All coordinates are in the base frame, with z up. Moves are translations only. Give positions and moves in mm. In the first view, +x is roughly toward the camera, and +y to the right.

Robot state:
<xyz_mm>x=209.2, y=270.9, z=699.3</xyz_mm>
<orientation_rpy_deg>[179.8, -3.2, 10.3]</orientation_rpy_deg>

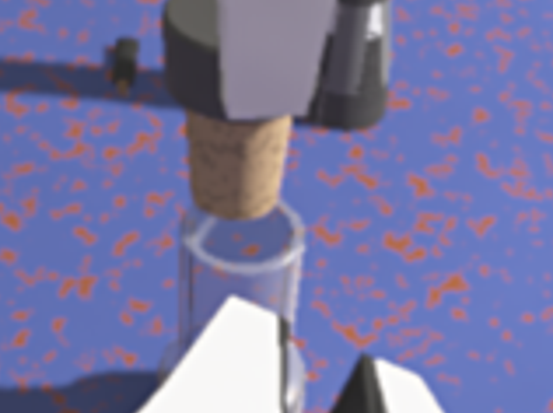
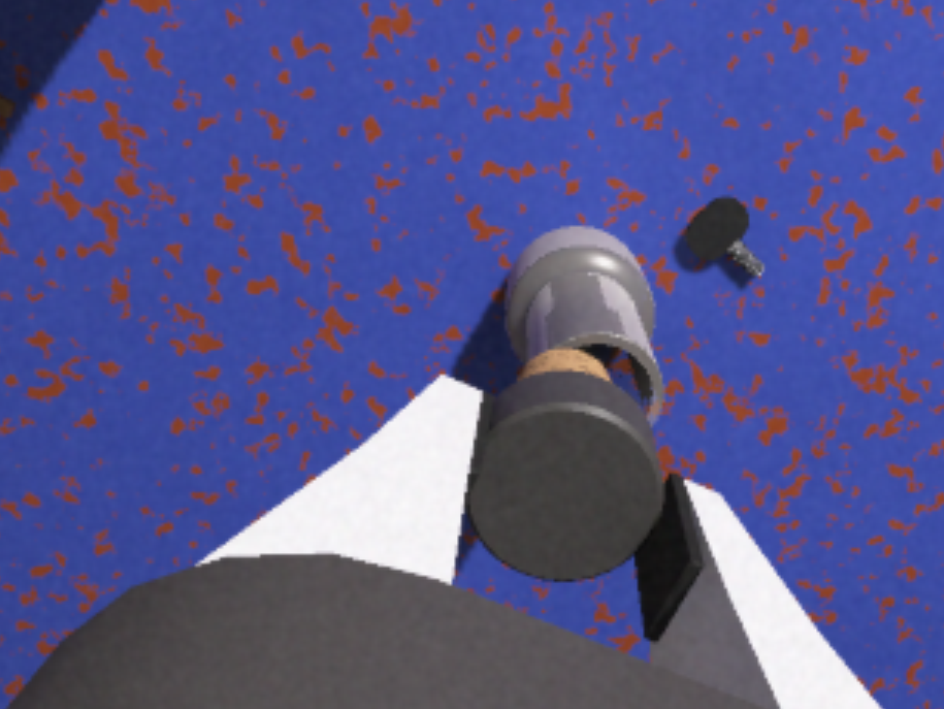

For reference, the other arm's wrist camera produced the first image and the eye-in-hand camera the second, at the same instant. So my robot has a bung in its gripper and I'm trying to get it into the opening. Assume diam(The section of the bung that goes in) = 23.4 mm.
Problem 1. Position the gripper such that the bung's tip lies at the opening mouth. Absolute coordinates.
x=216.4, y=273.1, z=694.9
